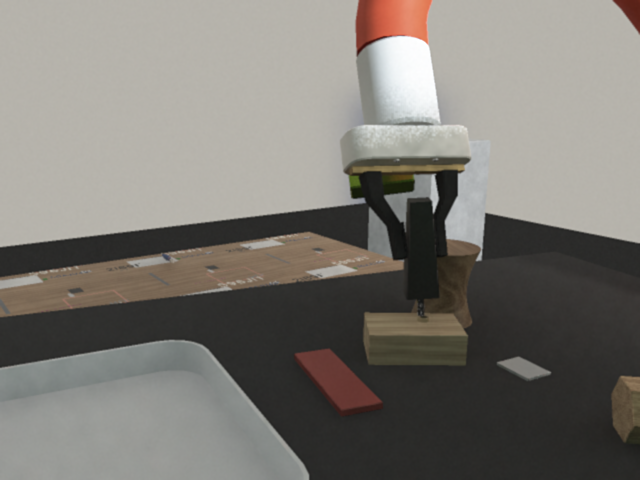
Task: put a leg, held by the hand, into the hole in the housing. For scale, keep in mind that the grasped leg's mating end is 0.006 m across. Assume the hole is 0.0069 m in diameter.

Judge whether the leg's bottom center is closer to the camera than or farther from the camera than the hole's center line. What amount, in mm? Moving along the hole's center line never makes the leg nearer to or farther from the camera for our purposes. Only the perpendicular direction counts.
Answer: Unclear from this view: probably between 3 mm closer and 8 mm farther. I'd look again from closer, or from another side.
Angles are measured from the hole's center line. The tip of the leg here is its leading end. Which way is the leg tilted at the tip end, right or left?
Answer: Right
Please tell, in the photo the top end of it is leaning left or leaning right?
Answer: left
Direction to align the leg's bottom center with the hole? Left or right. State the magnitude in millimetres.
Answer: right, 2 mm
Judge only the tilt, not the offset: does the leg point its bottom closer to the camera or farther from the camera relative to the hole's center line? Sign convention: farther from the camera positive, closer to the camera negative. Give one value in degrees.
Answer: +2
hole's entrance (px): (423, 316)
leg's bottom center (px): (420, 315)
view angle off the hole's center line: 70 deg
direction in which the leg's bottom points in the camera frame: [0.05, 0.97, 0.25]
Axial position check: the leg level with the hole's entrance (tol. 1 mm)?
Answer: yes
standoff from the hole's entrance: 0 mm
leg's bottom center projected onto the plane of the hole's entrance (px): (420, 315)
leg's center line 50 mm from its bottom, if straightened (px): (424, 256)
